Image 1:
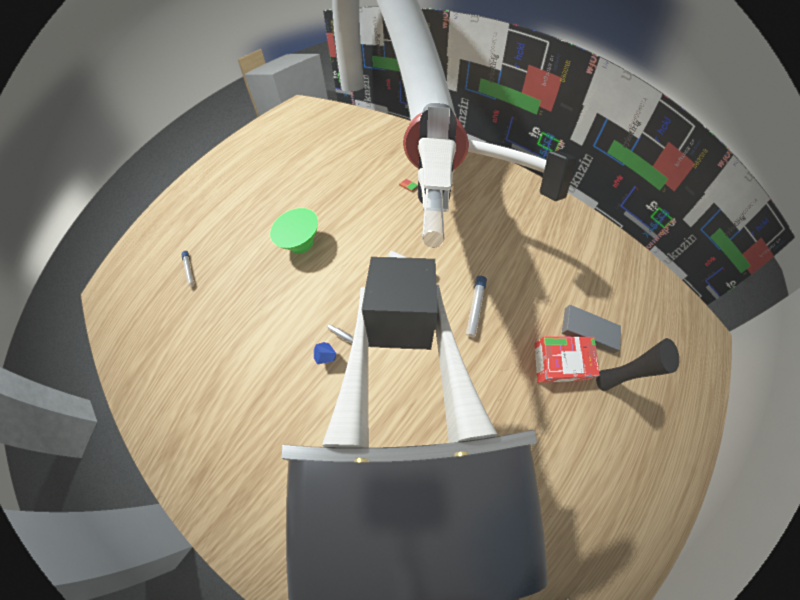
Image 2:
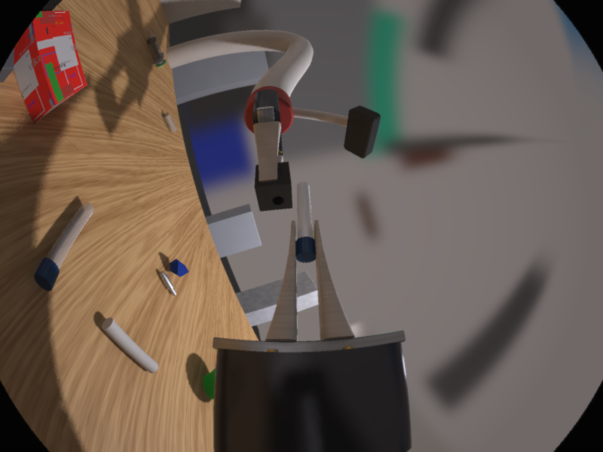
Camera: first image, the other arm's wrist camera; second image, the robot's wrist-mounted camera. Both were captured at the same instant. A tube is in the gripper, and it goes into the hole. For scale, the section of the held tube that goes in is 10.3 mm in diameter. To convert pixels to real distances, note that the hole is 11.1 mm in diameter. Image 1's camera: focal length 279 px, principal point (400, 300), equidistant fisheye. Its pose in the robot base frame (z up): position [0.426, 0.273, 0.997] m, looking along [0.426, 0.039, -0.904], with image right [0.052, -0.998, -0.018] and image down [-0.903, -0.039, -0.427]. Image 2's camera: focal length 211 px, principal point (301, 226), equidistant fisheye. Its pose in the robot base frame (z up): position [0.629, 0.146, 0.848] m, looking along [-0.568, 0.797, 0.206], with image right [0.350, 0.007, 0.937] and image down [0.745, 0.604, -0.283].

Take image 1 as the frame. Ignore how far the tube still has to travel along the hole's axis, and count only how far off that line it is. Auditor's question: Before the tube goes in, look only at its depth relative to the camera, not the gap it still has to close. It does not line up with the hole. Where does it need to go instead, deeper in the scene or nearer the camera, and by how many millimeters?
Deeper in the scene, 22 mm
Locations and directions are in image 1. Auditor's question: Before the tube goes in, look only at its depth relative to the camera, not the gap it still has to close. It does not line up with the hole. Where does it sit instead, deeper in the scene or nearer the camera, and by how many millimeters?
Nearer the camera, 22 mm
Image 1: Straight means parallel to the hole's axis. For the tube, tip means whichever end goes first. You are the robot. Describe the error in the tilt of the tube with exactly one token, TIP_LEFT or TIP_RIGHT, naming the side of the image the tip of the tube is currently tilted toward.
TIP_LEFT
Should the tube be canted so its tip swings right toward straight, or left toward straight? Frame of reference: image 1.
Right
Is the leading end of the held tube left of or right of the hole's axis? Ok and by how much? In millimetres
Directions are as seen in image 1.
Right, 18 mm
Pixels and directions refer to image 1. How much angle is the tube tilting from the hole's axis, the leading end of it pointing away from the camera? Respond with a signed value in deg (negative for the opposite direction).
-5
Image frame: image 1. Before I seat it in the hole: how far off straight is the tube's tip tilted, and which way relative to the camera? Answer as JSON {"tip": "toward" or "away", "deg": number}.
{"tip": "toward", "deg": 5}
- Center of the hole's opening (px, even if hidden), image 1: (396, 275)
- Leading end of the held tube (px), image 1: (433, 239)
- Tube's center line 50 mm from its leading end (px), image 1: (434, 195)
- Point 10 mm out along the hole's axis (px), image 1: (397, 262)
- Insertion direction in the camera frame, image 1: [-0.05, 0.78, -0.63]
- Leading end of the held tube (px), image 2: (303, 186)
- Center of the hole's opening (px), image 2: (278, 200)
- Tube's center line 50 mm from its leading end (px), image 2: (305, 233)
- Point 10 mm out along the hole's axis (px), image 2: (278, 208)
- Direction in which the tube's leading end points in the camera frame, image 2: [-0.02, -0.76, 0.65]
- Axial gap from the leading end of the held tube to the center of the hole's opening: 3 mm
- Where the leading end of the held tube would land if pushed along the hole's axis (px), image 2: (302, 184)
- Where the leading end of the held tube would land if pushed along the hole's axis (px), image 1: (433, 243)
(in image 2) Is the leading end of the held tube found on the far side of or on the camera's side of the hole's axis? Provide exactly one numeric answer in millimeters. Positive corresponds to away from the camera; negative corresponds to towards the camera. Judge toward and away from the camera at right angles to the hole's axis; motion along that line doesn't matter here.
-16
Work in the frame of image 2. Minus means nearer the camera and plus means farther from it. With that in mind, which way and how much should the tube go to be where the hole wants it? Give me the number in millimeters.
+16 mm
